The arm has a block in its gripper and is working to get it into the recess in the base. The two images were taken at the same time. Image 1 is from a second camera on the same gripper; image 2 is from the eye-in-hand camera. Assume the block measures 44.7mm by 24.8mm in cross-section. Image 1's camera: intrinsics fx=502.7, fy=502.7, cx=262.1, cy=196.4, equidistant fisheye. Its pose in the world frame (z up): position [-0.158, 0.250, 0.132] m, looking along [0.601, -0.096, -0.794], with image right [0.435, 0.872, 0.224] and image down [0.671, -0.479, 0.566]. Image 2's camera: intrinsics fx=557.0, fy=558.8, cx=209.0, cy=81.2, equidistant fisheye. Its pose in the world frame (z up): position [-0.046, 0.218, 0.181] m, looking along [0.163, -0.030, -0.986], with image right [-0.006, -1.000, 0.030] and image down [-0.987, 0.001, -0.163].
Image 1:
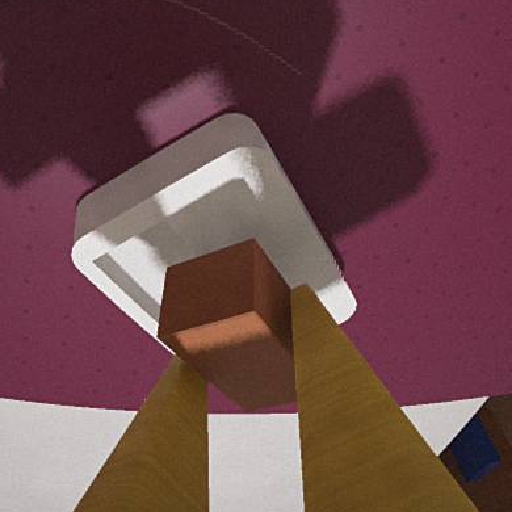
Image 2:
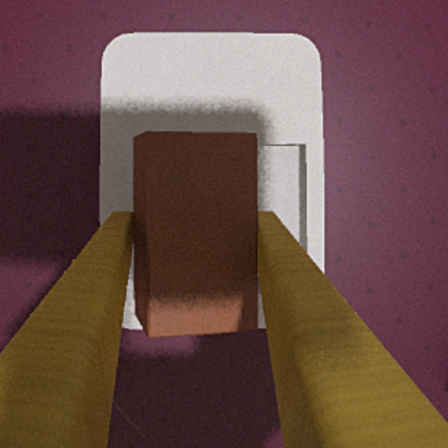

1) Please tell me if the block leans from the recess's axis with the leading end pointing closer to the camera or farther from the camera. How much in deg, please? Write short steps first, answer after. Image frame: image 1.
If it were straight, the block would be seen about 48° from end-on
It's seen about 53° from end-on
Its tail end leans 53 - 48 = 5° farther from the camera, so its leading end points closer to the camera
=> 5° closer
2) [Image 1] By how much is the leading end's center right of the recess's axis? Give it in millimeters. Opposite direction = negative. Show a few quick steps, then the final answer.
Leading end at (249, 300), recess at (170, 286)
Gap along the axis ≈ 19.0 mm
Pushed straight in, it lands at (236, 255)
Its miss has a component of 71.1 px right
Scale that way ≈ 3.27 px/mm
Offset = 71.1 / 3.27 = 21.7 mm
=> 21.7
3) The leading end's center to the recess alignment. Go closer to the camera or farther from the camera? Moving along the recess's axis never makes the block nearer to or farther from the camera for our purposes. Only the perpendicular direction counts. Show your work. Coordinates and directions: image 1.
Leading end at (249, 300), recess at (170, 286)
Gap along the axis ≈ 19.0 mm
Pushed straight in, it lands at (236, 255)
Its miss has a component of 18.1 px closer to the camera
Scale that way ≈ 2.37 px/mm
Offset = 18.1 / 2.37 = 7.6 mm
=> Farther
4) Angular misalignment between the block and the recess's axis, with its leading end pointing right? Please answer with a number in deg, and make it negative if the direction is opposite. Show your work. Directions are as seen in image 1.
Leading end at (249, 300)
20 mm back along its center line: (249, 364)
If it were straight, that would be at (266, 358)
The difference has a component of 17.5 px left
At about 4.03 px/mm, that's 17.5 / 4.03 = 4.3 mm
Its tail end leans asin(4.3 / 20) = 12° that way, so its leading end points right
=> 12
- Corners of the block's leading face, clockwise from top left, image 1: (169, 266), (253, 238), (319, 328), (247, 347)
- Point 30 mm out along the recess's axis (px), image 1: (181, 364)
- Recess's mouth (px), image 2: (263, 223)
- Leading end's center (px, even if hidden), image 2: (181, 226)
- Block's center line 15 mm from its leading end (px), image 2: (196, 232)
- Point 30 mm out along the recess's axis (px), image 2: (279, 234)
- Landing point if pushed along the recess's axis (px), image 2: (183, 219)
